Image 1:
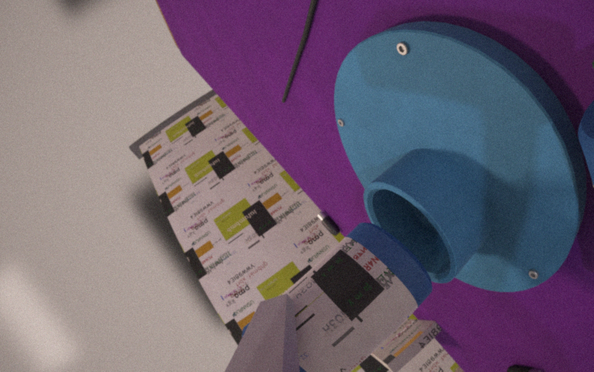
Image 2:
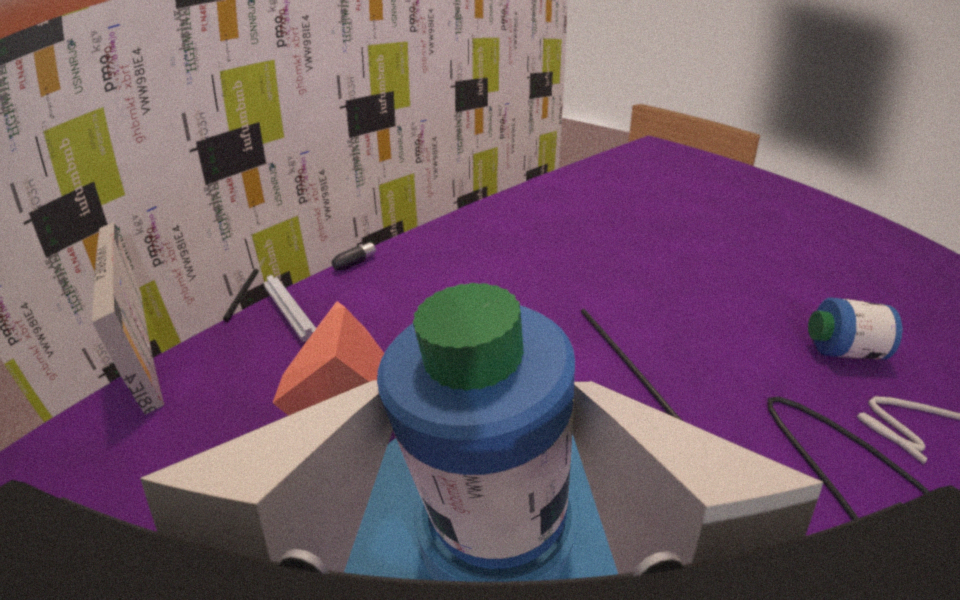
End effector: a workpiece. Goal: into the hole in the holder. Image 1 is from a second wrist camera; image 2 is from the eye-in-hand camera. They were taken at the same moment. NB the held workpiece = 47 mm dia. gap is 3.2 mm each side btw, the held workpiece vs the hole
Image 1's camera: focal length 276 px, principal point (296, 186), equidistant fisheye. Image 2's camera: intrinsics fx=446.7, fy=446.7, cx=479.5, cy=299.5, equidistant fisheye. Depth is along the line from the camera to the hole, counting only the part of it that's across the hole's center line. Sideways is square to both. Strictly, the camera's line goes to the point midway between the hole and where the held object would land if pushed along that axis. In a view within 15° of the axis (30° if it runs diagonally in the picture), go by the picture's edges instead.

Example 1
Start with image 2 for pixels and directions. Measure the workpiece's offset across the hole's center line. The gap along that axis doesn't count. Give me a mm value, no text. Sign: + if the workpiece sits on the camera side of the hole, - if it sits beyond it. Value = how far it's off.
6.4
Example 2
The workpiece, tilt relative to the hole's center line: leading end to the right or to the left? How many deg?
7 degrees right
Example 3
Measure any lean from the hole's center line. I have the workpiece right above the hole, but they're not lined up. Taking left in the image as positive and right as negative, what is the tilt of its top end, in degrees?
7°
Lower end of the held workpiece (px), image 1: (396, 256)
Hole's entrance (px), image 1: (405, 236)
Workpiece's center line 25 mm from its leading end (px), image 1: (358, 295)
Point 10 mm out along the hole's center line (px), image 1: (391, 249)
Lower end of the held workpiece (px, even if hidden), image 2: (500, 510)
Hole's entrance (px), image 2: (497, 510)
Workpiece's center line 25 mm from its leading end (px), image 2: (493, 472)
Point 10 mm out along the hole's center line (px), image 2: (498, 498)
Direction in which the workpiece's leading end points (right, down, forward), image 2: [0.12, 0.82, 0.56]
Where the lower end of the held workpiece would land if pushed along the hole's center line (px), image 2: (498, 525)
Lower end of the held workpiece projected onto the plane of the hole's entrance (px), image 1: (414, 239)
